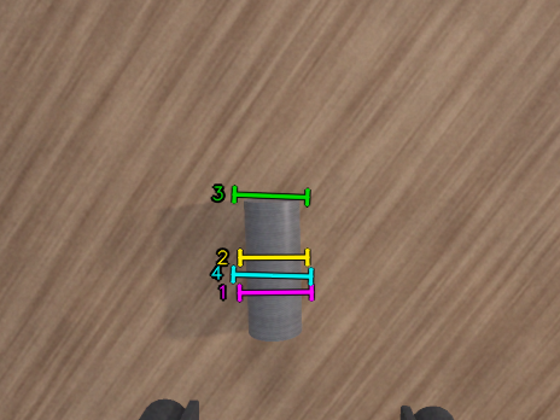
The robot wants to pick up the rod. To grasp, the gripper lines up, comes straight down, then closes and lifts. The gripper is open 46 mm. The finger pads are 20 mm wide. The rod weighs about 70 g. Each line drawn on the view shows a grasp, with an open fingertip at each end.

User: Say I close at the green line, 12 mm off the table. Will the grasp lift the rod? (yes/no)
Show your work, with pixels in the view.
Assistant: Open fingertips: (234, 194) and (307, 197)
Way in: clear.
The fingers overlap it by 23 mm from their tips.
Width at the pads: 34 mm
Once gripped, the pads press on it head-on.
Weight: about 70 g
Center of mass: (273, 266), 40 mm horizontally from the middle of where it's gripped
The pads can hold that.
Answer: yes
